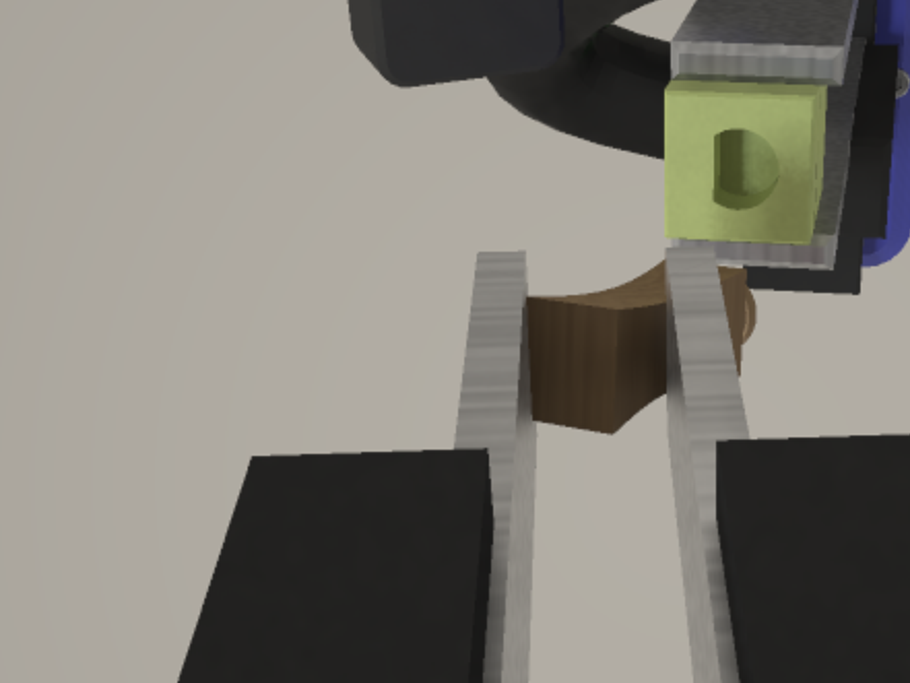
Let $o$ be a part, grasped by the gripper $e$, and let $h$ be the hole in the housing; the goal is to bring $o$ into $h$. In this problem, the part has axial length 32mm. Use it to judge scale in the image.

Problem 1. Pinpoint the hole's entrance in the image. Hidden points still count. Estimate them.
(737, 169)

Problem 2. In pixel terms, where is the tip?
(725, 309)

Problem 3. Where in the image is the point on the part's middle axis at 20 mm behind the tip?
(636, 341)

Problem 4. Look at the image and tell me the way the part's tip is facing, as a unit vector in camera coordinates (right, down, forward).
[0.42, -0.24, 0.87]

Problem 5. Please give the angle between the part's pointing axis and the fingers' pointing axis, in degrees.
33

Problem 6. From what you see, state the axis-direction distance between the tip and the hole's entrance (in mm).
10.8

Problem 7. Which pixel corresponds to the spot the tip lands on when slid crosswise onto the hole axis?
(726, 198)

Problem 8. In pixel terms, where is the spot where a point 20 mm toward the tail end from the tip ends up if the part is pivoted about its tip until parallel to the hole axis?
(699, 384)

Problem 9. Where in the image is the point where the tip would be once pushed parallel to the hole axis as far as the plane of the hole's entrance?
(736, 275)

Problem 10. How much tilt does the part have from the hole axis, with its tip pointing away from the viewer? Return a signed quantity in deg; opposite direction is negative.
4

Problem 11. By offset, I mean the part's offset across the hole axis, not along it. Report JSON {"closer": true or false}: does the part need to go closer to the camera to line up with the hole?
{"closer": true}

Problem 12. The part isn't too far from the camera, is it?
Yes, it is.

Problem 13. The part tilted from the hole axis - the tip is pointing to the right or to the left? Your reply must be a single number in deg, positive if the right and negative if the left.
20

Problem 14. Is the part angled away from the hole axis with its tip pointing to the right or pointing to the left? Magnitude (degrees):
20 degrees right
